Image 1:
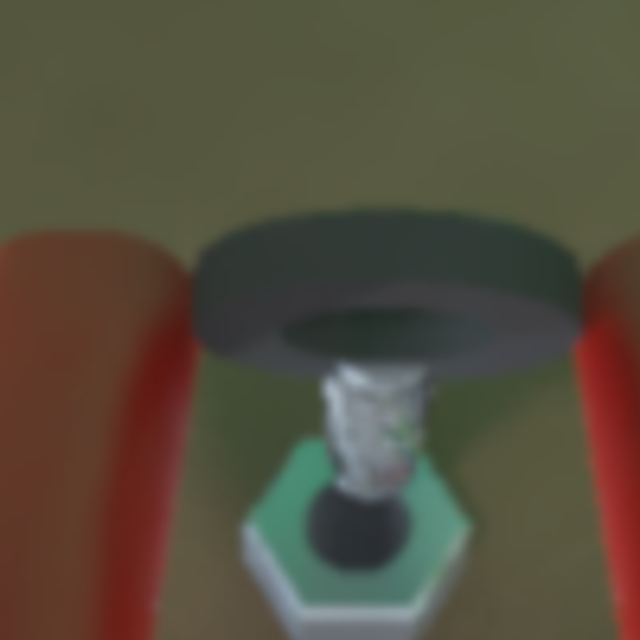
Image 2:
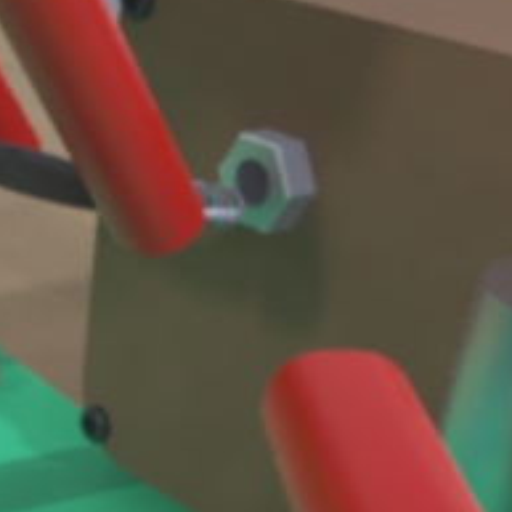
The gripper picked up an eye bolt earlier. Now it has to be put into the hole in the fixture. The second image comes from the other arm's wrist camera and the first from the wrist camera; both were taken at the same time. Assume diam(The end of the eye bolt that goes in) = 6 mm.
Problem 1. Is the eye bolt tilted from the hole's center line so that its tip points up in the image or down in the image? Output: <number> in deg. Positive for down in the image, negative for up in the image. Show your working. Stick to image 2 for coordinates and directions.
Tip at [228, 208]
30 mm back along its center line: [68, 179]
If it were straight, that would be at [59, 237]
The difference has a component of 55.8 px up in the image
At about 7.91 px/mm, that's 55.8 / 7.91 = 7.1 mm
Its tail end leans asin(7.1 / 30) = 14° that way, so its tip points down in the image
Answer: 14
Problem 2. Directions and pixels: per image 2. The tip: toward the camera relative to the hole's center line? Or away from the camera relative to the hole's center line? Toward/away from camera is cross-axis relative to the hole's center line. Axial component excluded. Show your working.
Image 2: tip at [228, 208], hole at [251, 183]
Image 1: tip at [374, 452], hole at [357, 523]
Let g be the gap along the axis, d the offset away from image 2's camera, and s the offset downward in image 2
s ≈ 2.9 mm
In image 2 it looks 3.7 mm out along the axis: 0.71 g + 0.7 d - 0.01 s = 3.7
In image 1 it looks 1.0 mm across the axis (right is positive): 0.92 d - 0.38 s = 1.0
Solving: g = 3.0 mm, d = 2.3 mm
Answer: Away
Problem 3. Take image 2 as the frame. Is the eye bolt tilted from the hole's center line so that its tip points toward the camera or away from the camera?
Away
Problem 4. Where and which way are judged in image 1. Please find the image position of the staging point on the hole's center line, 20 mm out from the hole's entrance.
[358, 371]
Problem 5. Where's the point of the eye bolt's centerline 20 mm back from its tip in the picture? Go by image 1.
[380, 374]
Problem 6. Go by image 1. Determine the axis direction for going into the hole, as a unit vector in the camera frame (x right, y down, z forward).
[-0.01, 0.50, 0.87]
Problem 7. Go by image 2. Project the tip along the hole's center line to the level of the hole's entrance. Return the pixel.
[243, 205]
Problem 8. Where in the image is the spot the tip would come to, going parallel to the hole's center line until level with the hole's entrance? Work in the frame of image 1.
[373, 473]
